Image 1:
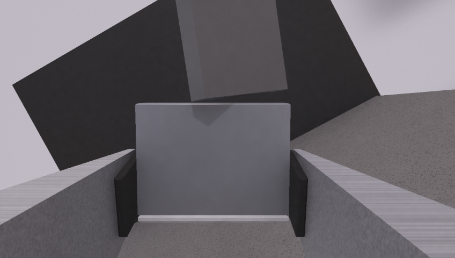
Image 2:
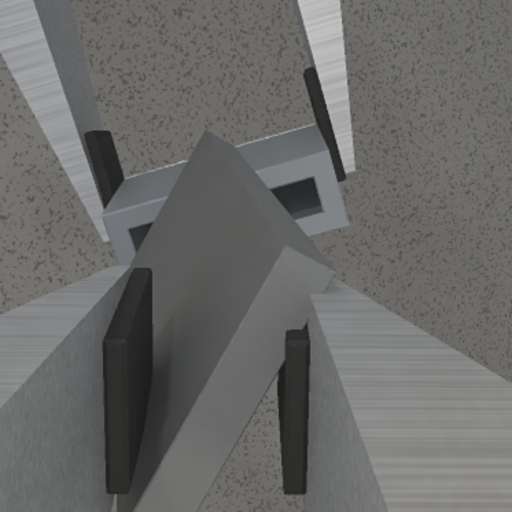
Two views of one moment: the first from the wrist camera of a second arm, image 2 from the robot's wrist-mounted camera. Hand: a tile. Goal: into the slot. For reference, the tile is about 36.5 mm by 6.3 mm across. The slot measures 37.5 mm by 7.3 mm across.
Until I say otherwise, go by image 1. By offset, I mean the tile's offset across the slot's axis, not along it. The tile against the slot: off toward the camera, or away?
toward the camera

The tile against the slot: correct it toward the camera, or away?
away

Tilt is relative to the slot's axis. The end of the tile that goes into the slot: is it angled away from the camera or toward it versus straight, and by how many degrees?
Toward the camera, 2°

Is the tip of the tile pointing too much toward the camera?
Yes

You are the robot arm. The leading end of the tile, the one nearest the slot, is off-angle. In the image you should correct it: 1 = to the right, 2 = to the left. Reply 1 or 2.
2

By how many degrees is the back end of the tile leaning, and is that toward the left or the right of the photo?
9°, toward the left.

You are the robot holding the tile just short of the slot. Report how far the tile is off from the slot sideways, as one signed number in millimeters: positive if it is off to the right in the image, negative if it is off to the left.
+9.4 mm
